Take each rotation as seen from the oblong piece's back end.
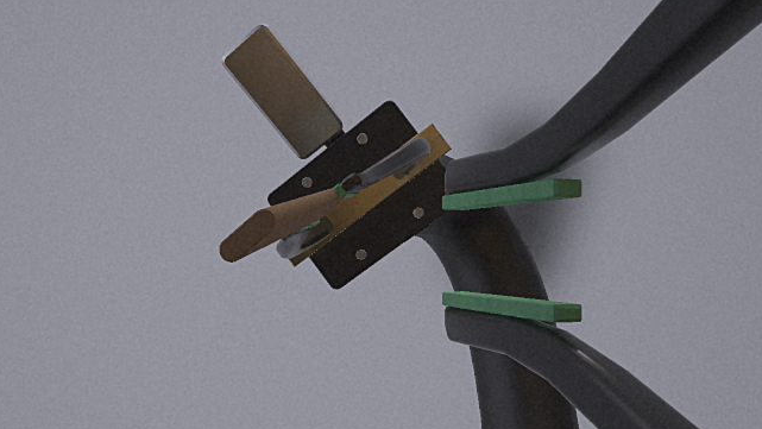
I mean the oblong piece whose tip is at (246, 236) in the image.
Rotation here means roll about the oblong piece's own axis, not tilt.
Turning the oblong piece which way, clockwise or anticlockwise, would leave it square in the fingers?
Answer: anticlockwise

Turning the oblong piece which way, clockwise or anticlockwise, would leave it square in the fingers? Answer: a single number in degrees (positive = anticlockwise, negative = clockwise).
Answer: 2.4
